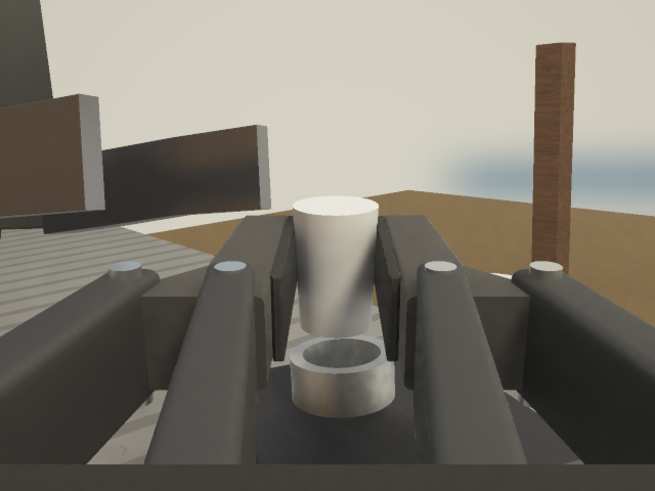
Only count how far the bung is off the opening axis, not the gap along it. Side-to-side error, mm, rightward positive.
-1 mm

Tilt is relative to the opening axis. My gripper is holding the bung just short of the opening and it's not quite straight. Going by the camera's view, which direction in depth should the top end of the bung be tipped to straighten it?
Away from the camera

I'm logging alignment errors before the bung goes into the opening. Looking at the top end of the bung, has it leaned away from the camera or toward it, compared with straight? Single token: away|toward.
toward

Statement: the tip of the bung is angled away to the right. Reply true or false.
false
